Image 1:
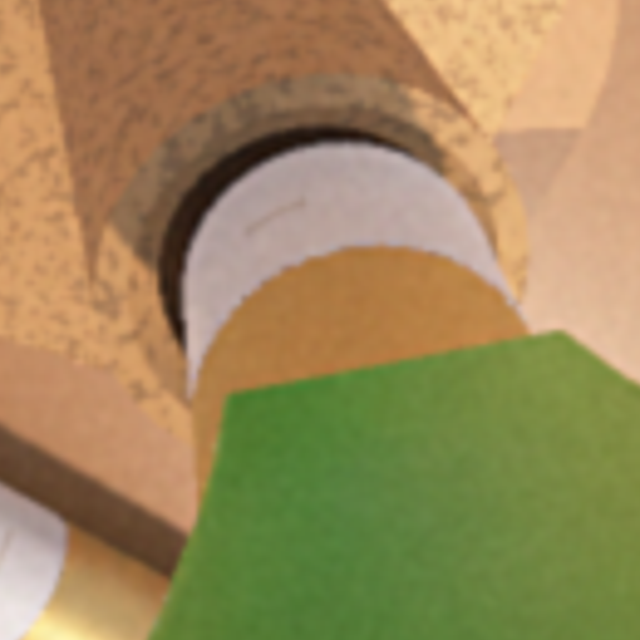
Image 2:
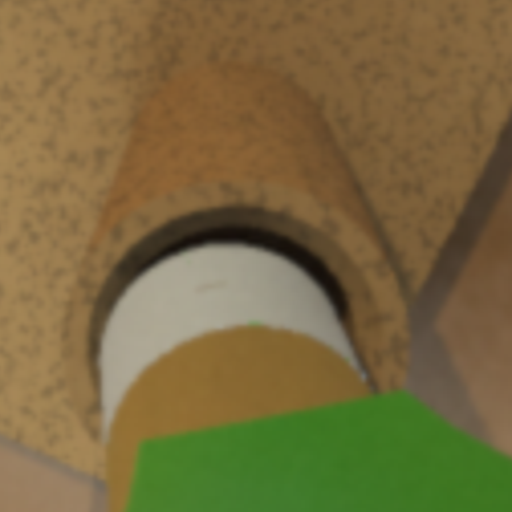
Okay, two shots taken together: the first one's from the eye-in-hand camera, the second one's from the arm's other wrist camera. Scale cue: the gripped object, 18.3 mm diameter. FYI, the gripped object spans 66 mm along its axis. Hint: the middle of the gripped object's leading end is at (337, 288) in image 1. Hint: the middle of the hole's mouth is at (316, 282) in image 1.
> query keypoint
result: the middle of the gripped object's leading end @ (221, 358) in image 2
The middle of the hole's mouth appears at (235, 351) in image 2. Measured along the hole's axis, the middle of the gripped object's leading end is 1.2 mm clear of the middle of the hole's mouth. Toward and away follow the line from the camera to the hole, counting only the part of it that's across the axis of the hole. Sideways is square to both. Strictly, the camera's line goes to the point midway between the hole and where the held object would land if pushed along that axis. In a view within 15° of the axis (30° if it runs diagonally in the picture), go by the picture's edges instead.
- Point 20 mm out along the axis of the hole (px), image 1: (394, 464)
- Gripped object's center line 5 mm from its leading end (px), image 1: (347, 323)
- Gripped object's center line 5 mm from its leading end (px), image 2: (228, 386)
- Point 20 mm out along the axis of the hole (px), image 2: (236, 454)
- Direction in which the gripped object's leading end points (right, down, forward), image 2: [0.00, -0.35, 0.94]
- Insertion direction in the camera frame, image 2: [0.11, -0.27, 0.96]
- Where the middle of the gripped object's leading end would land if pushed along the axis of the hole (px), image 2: (221, 353)
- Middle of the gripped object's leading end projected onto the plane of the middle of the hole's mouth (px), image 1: (333, 278)
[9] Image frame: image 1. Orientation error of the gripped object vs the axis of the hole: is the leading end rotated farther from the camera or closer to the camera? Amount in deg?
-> Farther, 6 degrees
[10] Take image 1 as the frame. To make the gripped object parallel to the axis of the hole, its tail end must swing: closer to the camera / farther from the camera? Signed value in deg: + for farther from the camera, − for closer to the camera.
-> 6
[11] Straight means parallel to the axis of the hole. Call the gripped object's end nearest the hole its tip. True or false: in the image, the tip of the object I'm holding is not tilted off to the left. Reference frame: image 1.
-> True
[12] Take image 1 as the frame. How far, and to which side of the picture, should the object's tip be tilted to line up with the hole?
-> 4° to the left
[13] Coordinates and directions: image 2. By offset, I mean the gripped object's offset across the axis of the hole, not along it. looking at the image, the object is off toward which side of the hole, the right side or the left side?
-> the left side
